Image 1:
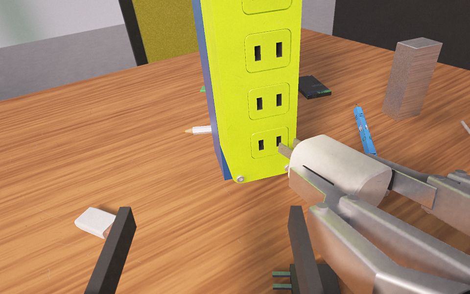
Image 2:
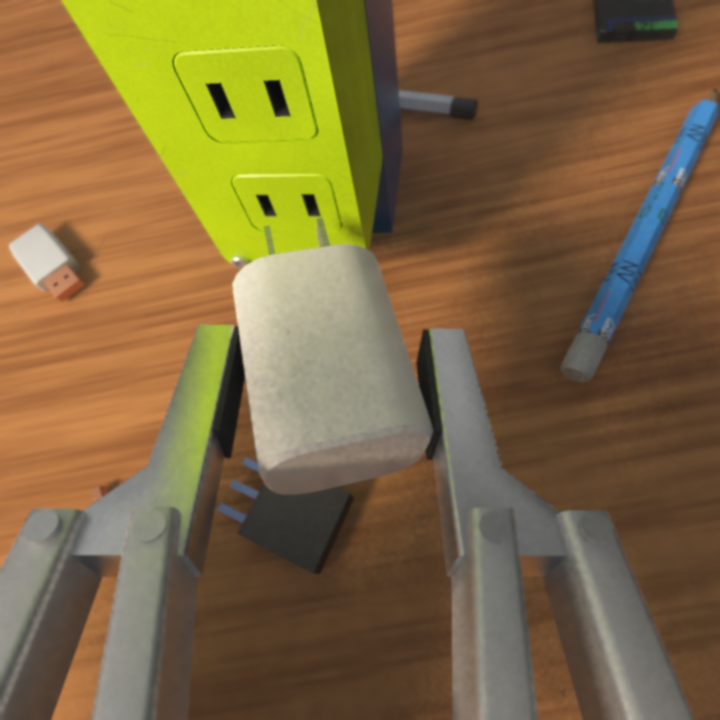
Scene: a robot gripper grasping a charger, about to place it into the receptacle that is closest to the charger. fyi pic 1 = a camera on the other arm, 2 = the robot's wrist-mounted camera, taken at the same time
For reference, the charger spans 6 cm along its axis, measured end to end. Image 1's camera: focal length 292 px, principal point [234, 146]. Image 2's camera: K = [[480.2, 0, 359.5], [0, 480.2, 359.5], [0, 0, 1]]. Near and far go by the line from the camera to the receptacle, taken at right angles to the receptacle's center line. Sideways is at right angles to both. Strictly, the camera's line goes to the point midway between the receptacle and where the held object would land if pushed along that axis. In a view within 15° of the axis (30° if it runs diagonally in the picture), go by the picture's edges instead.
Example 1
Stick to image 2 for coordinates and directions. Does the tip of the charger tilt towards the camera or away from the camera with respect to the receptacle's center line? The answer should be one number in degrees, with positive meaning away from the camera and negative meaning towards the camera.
10
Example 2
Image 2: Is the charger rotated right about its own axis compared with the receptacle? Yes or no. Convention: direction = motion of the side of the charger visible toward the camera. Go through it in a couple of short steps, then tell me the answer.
Across its tip, its midline runs from [264, 234] to [322, 226]
Matched to the receptacle, that would run from [266, 238] to [322, 222]
So it's rolled about 10° right
=> Yes
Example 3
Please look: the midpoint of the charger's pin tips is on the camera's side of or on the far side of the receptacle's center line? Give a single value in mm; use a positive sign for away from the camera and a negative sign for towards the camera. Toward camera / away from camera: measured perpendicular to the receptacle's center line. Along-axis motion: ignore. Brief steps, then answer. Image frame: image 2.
Image 2: tip at [294, 230], receptacle at [288, 205]
Image 1: tip at [286, 144], receptacle at [270, 143]
Let g be the gap along the axis, d the offset away from image 2's camera, and s the offset to the right in image 2
s ≈ 2.7 mm
In image 2 it looks 5.2 mm out along the axis: 0.76 g + 0.65 d - 0.01 s = 5.2
In image 1 it looks 8.2 mm across the axis (right is positive): -0.76 d + 0.65 s = 8.2
Solving: g = 14.1 mm, d = -8.5 mm
=> -8.5
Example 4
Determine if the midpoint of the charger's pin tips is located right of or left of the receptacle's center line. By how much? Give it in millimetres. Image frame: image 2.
Right, 2.7 mm
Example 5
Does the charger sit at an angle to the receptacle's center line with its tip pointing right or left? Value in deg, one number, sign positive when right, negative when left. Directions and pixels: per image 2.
-19
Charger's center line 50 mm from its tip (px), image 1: [354, 185]
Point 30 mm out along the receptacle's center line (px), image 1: [287, 169]
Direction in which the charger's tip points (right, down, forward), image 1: [-0.57, -0.42, 0.70]
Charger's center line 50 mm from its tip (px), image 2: [337, 416]
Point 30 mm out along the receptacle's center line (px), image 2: [265, 299]
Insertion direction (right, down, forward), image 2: [0.13, -0.90, 0.41]
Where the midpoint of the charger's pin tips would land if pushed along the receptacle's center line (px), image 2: [304, 187]
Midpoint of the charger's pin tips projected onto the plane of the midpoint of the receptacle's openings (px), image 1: [278, 133]
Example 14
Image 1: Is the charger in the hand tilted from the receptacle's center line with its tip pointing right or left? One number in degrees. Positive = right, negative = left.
-19
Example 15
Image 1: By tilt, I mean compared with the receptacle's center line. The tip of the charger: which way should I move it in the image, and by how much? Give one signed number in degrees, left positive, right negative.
-19°
